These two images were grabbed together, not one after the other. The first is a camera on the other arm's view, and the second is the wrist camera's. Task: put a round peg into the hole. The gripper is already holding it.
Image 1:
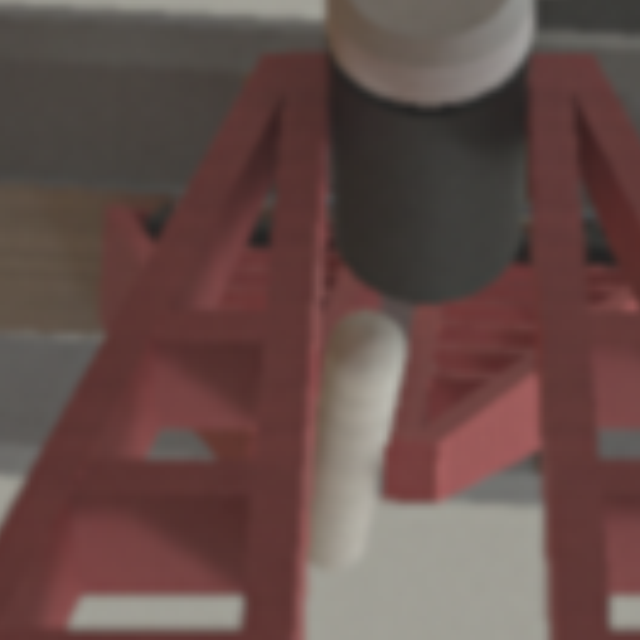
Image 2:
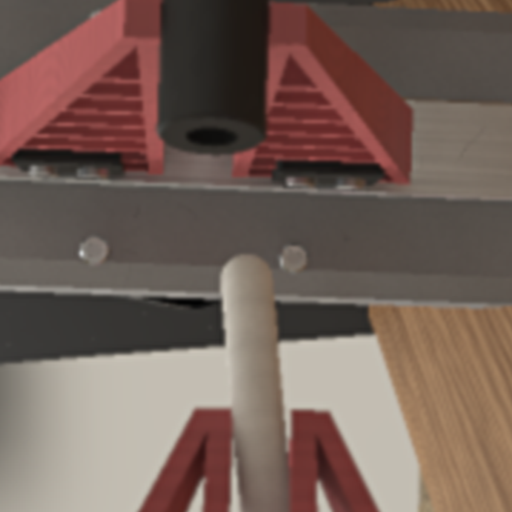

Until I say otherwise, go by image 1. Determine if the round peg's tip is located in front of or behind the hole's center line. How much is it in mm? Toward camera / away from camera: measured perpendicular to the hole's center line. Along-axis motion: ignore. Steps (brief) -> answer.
Image 1: tip at [369, 334], hole at [426, 230]
Image 2: tip at [244, 257], hole at [211, 137]
Let g be the gap along the axis, d the offset away from image 1's camera, and s the offset to the right in image 1
s ≈ -3.6 mm
In image 1 it looks 6.8 mm out along the axis: 0.58 g - 0.82 d - 0.02 s = 6.8
In image 2 it looks 11.9 mm out along the axis: 0.93 g - 0.36 d - 0.01 s = 11.9
Solving: g = 13.2 mm, d = 1.1 mm
Answer: behind, 1.1 mm

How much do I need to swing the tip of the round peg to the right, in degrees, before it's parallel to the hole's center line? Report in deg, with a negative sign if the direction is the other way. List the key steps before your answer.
Tip at [369, 334]
30 mm back along its center line: [338, 504]
If it were straight, that would be at [373, 559]
The difference has a component of 35.5 px to the left
At about 13.54 px/mm, that's 35.5 / 13.54 = 2.6 mm
Its tail end leans asin(2.6 / 30) = 5° that way, so its tip points to the right
Answer: -5

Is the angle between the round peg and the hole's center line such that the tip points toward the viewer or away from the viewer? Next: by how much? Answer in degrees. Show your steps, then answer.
Tip at [369, 334]
30 mm back along its center line: [338, 504]
If it were straight, that would be at [373, 559]
The difference has a component of 52.0 px away from the viewer
At about 12.09 px/mm, that's 52.0 / 12.09 = 4.3 mm
Its tail end leans asin(4.3 / 30) = 8° that way, so its tip points toward the viewer
Answer: toward, 8°
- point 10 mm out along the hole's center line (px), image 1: [425, 320]
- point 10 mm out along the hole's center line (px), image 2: [209, 229]
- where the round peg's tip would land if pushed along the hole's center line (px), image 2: [247, 134]
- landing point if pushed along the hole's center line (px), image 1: [367, 215]
